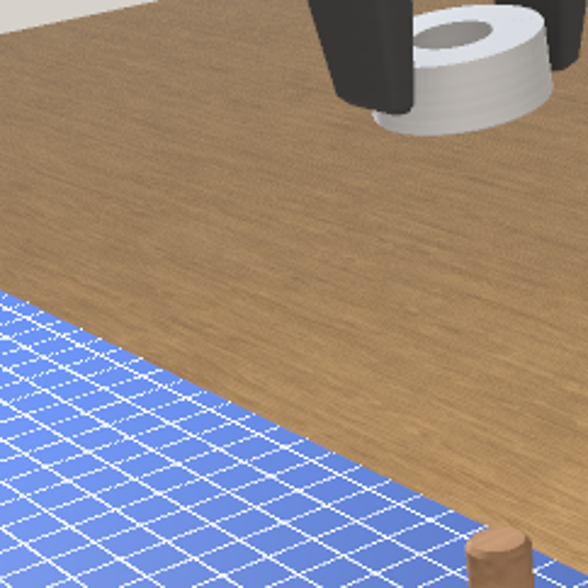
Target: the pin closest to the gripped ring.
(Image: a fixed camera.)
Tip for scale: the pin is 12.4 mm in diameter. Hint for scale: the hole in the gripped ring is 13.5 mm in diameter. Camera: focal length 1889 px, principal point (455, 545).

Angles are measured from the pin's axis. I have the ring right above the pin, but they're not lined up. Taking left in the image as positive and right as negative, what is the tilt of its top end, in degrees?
4°

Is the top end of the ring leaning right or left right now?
Left

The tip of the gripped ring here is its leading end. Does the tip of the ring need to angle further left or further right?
Further left

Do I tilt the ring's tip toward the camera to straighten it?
Yes.
